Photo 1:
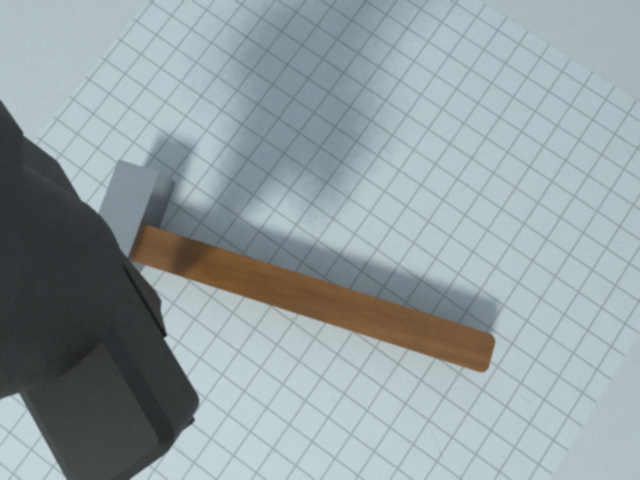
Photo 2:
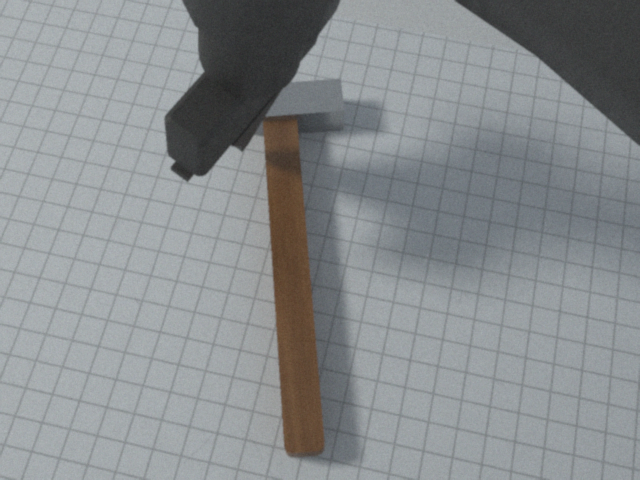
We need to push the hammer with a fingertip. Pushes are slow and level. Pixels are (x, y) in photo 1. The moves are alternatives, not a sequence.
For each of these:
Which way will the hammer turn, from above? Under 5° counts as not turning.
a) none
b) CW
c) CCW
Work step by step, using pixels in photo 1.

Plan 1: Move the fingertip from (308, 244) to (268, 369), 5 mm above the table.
Center of mass: (149, 240)
Looking along the push, its line passes 97 mm left of the center of mass.
Pushing on the left turns it clockwise.
Answer: b

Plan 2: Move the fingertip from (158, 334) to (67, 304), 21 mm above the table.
Center of mass: (149, 240)
Looking along the push, its line passes 51 mm left of the center of mass.
Pushing on the left turns it clockwise.
Answer: b
